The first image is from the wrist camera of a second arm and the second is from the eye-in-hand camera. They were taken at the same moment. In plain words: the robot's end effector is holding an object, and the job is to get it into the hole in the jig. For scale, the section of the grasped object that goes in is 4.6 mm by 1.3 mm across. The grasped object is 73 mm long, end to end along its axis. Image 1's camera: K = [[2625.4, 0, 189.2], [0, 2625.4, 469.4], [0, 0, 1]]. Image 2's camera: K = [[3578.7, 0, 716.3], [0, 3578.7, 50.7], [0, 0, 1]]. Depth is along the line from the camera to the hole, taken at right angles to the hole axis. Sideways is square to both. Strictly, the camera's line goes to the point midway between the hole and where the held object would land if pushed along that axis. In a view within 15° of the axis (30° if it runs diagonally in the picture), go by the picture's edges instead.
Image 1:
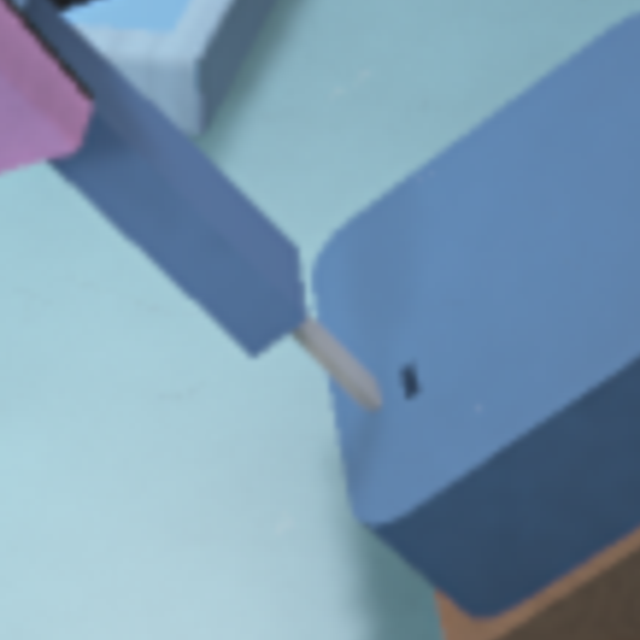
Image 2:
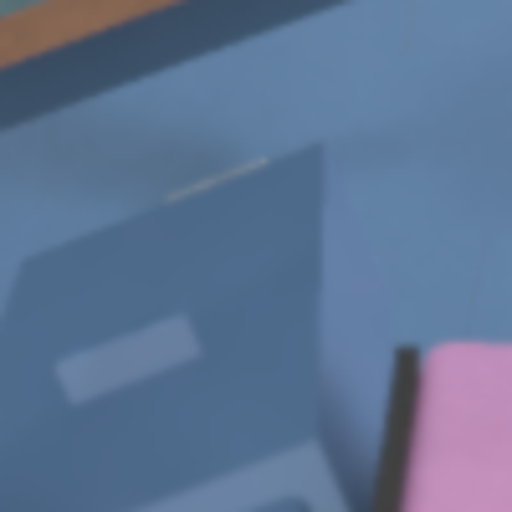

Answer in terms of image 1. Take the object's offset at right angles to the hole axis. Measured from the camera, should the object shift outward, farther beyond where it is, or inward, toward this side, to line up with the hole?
Inward
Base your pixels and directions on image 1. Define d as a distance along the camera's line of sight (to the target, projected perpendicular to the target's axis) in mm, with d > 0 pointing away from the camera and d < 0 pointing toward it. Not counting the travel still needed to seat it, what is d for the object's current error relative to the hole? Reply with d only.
1.0
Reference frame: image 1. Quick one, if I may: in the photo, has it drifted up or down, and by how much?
Down, 3.6 mm
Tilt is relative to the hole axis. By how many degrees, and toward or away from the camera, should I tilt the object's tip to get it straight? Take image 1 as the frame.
3 degrees, away from the camera.
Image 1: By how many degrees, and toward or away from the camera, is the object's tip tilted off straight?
3 degrees, toward the camera.
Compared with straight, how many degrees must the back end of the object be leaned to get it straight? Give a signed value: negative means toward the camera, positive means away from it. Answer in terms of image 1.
-3°
